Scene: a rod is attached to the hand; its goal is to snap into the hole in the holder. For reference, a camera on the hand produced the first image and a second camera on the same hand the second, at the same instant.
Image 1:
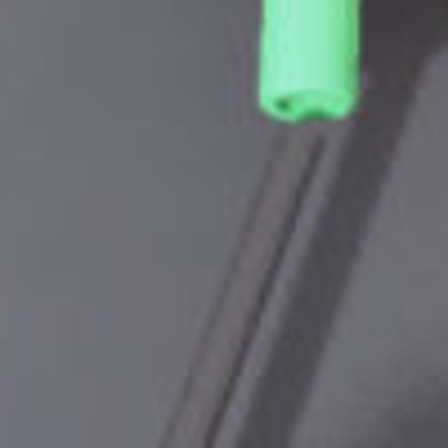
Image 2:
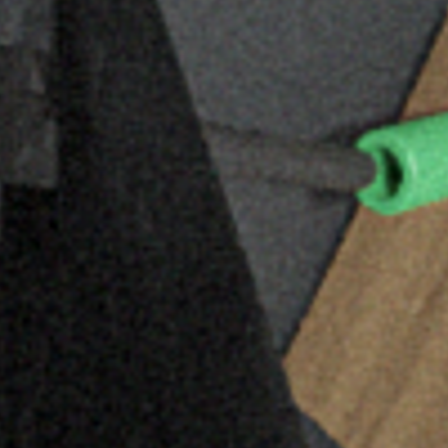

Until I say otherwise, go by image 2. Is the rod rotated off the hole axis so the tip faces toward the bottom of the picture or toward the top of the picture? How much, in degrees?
Down, 11.1°

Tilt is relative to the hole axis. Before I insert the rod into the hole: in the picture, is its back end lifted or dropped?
Lifted

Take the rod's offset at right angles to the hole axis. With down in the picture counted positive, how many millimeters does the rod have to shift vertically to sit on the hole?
1 mm

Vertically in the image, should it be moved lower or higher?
Lower

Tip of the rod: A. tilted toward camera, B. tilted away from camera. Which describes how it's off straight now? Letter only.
B
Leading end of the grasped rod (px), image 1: (303, 134)
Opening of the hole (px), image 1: (307, 106)
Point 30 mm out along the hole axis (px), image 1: (292, 426)
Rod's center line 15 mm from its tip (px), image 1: (248, 281)
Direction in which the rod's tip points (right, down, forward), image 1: [0.36, -0.92, 0.16]
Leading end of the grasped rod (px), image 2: (358, 170)
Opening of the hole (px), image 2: (380, 173)
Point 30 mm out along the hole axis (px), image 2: (175, 228)
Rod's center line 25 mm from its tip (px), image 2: (225, 149)
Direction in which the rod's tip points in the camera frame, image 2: [0.62, 0.19, 0.76]
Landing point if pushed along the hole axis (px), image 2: (373, 166)
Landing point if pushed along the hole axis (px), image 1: (304, 110)

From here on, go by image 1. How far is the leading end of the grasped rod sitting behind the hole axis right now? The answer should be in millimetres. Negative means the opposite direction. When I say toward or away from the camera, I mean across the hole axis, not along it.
+1
